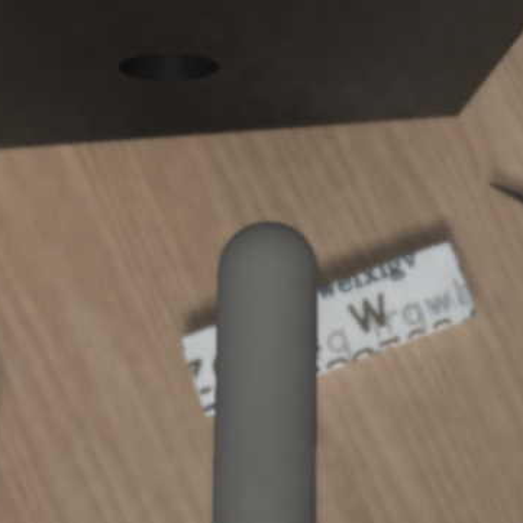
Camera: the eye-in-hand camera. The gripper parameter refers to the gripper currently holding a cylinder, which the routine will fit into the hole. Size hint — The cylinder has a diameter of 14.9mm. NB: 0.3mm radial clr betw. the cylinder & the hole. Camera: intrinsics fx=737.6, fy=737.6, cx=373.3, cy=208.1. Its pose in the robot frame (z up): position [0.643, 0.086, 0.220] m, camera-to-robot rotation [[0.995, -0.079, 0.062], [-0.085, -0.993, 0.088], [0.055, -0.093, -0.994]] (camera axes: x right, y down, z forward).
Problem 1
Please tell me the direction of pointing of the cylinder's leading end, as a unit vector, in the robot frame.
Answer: [0.09, 1.00, -0.01]
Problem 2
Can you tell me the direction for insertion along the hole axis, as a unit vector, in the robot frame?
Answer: [0.00, 1.00, 0.00]
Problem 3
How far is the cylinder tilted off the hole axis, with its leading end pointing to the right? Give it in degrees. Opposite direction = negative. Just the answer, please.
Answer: 5
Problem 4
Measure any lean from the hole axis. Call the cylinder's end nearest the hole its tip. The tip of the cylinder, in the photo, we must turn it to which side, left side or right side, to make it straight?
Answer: left
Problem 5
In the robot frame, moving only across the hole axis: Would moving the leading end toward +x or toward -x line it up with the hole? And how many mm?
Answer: -x, 14.0 mm
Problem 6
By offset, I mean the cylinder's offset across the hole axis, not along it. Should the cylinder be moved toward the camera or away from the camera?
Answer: away from the camera
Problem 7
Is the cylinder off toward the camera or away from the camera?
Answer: toward the camera
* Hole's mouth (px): (169, 68)
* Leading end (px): (269, 222)
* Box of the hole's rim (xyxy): [118, 53, 219, 81]
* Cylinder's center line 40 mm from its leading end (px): (265, 497)
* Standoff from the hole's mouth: 25.7 mm
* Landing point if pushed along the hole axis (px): (256, 54)
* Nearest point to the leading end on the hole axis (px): (179, 231)
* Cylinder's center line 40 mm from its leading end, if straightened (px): (288, 495)
